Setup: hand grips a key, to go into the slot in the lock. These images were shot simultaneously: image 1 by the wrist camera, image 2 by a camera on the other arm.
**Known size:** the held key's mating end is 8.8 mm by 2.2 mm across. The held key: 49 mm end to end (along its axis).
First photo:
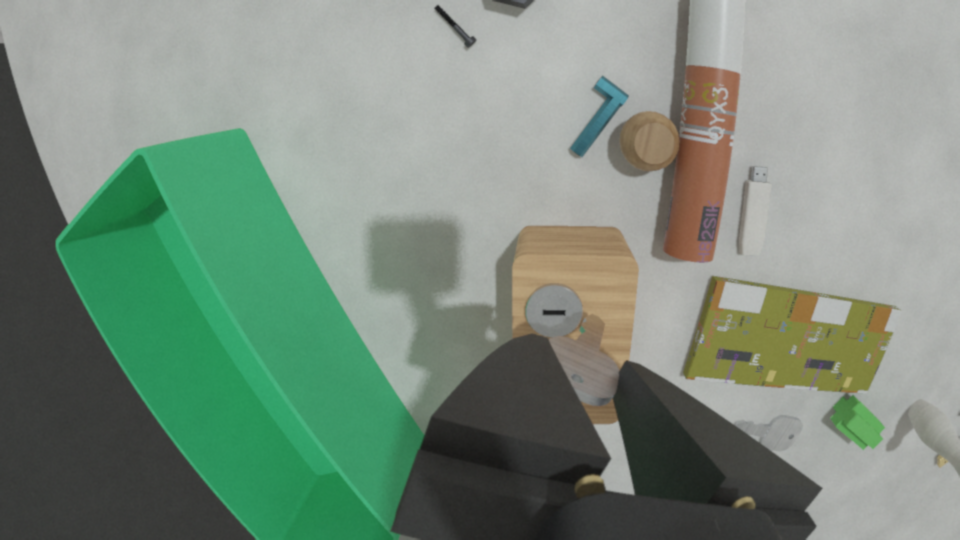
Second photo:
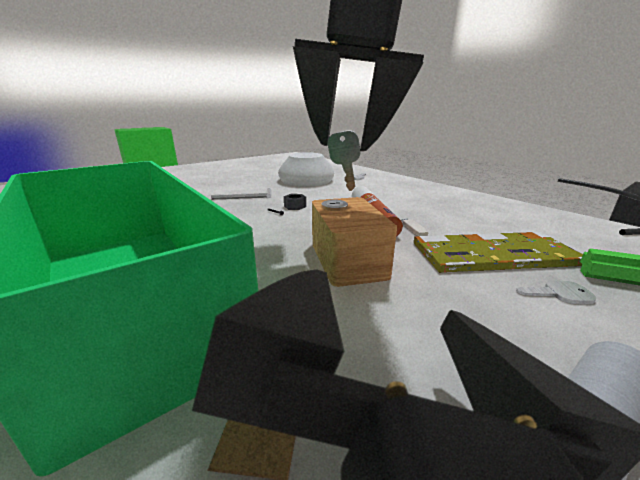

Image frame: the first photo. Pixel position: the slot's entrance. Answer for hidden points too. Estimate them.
(554, 312)
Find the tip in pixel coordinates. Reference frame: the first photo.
(594, 317)
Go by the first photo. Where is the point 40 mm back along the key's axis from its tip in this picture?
(577, 376)
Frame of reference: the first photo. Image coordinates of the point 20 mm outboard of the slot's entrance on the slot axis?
(554, 337)
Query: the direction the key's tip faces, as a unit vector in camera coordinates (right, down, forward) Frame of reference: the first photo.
[0.33, -0.35, 0.88]
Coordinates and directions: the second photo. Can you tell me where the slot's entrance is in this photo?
(334, 203)
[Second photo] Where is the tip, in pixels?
(350, 190)
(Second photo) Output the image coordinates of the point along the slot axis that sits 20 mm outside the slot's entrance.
(335, 179)
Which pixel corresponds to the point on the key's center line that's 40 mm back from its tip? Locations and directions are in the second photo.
(343, 142)
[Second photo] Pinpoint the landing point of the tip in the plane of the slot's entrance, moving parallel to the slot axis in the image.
(350, 201)
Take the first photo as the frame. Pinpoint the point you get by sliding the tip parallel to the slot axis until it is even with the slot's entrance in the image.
(592, 306)
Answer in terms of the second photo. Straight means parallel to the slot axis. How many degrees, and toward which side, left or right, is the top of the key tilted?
11 degrees, left
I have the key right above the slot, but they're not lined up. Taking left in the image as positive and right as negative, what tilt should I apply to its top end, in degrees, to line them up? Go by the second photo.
-11°
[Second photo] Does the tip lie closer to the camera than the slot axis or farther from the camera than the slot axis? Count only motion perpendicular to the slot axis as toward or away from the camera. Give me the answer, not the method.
farther
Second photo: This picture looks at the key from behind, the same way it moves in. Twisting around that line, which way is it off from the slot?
Clockwise.
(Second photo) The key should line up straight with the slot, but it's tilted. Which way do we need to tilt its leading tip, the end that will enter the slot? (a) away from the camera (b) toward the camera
b
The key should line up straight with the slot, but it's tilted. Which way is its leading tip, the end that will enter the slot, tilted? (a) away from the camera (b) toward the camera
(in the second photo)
a
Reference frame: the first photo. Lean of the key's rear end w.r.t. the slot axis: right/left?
left
